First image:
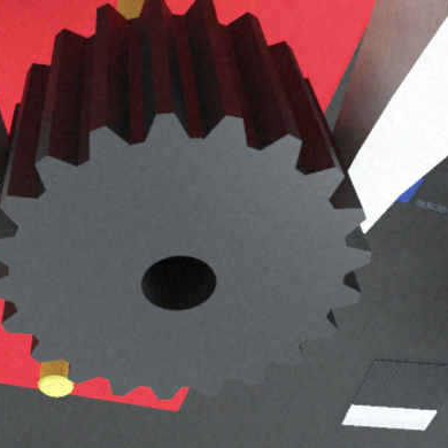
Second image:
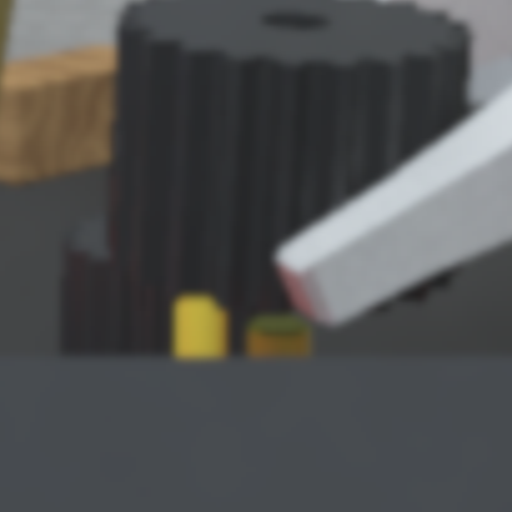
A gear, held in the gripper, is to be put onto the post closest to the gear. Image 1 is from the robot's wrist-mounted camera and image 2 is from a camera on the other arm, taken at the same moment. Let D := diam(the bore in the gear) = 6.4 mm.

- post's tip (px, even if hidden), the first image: [131, 96]
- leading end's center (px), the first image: [166, 145]
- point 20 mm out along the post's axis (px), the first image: [123, 206]
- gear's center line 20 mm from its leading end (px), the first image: [177, 270]
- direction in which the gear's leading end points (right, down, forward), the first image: [-0.05, -0.69, 0.72]
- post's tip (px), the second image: [279, 322]
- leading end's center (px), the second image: [282, 255]
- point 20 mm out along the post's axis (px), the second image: [281, 109]
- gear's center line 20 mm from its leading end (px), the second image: [294, 39]
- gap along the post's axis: 7.6 mm
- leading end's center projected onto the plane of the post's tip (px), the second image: [281, 337]
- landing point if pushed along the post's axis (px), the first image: [166, 108]
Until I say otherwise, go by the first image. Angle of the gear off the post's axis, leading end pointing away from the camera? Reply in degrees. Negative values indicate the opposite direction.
2
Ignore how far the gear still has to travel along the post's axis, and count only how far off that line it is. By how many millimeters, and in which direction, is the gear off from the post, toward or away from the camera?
1.4 mm away from the camera
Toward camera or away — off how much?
1.4 mm away from the camera.
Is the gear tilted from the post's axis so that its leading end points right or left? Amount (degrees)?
left, 3 degrees
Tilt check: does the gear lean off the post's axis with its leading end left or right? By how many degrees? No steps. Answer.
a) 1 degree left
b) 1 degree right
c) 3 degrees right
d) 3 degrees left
d
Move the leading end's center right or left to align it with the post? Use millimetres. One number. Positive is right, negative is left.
-4.0
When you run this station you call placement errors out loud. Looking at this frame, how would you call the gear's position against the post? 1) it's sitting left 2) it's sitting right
2
